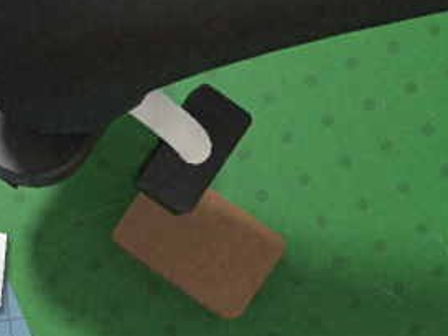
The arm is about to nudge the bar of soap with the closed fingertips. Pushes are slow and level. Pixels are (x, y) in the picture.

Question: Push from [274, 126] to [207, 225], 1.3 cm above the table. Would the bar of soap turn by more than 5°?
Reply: No
